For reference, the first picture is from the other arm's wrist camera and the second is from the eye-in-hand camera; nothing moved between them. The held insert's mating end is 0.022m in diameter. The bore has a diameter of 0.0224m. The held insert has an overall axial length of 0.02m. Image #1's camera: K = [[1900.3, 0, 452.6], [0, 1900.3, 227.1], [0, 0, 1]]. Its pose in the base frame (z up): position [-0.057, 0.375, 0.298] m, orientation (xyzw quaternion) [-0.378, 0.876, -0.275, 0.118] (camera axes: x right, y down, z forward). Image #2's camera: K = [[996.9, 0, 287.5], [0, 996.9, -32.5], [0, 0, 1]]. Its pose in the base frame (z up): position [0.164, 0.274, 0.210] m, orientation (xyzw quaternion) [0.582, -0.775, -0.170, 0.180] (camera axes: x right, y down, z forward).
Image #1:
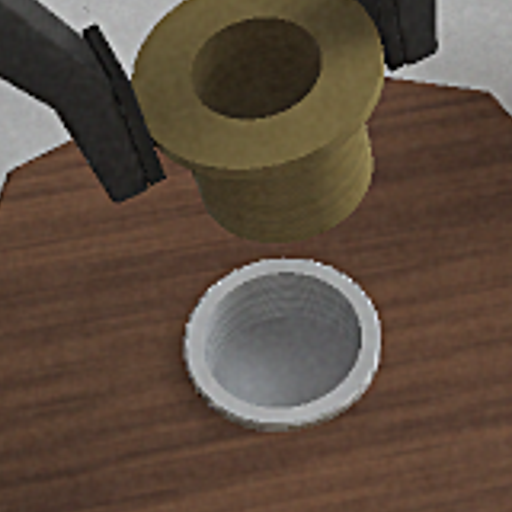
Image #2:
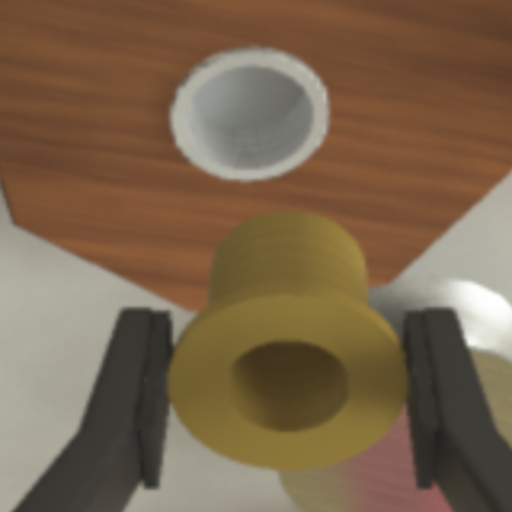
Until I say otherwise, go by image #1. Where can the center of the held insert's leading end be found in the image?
(285, 171)
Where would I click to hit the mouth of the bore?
(282, 338)
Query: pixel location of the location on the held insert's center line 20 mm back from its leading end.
(256, 68)
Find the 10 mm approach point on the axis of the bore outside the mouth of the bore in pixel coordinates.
(276, 300)
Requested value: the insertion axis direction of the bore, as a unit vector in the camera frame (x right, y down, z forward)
[0.00, 0.57, 0.82]
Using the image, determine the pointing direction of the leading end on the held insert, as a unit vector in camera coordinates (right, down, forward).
[0.10, 0.58, 0.81]
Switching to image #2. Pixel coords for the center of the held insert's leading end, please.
(287, 273)
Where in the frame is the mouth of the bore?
(250, 119)
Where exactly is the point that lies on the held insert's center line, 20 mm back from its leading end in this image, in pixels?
(287, 386)
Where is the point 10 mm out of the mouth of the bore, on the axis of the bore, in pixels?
(253, 156)
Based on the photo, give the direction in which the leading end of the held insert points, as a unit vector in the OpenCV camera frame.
[0.00, -0.42, 0.91]
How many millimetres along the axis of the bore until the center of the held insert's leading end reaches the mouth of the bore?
36.7 mm
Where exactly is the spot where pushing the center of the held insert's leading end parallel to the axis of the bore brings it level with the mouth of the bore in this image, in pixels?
(270, 116)
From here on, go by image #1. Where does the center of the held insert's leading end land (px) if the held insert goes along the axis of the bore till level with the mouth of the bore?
(304, 326)
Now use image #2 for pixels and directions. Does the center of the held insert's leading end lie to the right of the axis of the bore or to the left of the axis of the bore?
Right
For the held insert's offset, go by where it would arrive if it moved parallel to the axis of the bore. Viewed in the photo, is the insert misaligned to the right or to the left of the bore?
Right
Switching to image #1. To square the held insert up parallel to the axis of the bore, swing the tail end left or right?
Right
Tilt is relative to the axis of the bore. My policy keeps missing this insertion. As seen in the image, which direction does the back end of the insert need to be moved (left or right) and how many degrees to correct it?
Right, 6 degrees
